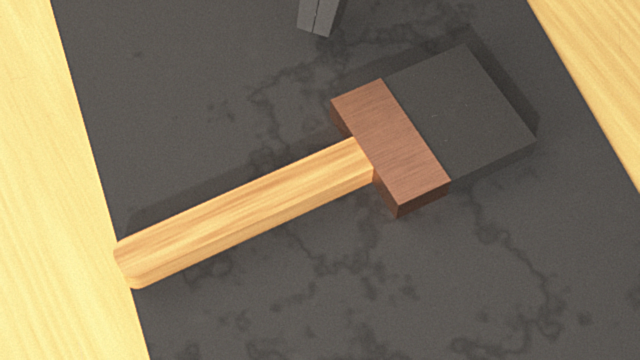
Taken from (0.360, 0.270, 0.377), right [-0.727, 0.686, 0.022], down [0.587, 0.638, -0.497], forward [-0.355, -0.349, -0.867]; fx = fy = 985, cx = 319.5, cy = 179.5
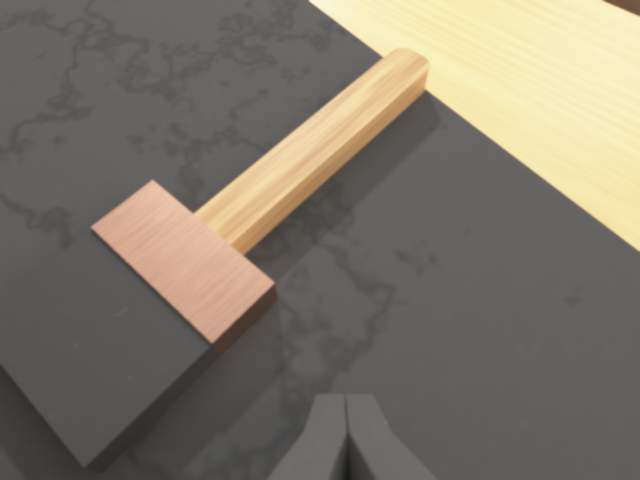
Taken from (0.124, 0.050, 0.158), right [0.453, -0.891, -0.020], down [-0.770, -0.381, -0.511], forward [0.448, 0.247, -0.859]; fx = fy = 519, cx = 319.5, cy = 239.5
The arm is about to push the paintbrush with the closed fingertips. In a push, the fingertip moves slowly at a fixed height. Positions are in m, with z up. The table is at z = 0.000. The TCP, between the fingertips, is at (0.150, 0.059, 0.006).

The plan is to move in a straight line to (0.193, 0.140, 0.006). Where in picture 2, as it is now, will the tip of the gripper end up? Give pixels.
(190, 211)

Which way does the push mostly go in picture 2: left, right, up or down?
up

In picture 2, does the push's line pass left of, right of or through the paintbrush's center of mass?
Through it

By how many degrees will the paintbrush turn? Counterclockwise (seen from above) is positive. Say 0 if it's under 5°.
0
